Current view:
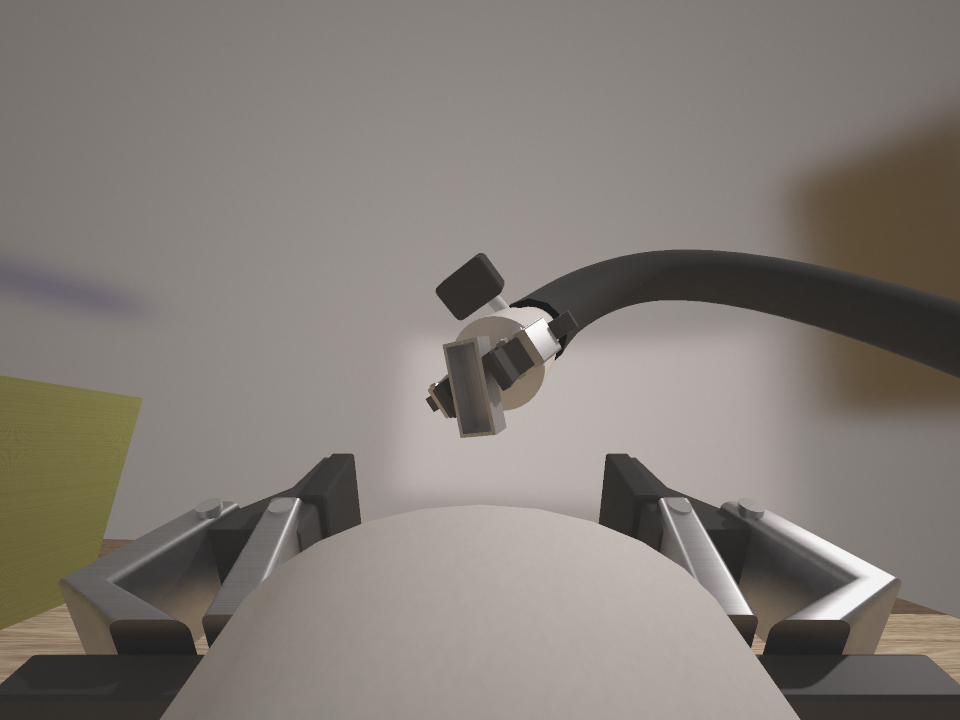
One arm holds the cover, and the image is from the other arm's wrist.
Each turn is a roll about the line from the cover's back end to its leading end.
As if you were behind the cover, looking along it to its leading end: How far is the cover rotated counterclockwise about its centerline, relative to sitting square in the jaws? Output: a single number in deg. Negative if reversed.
+19
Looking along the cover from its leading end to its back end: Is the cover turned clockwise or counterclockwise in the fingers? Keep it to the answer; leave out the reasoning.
Clockwise
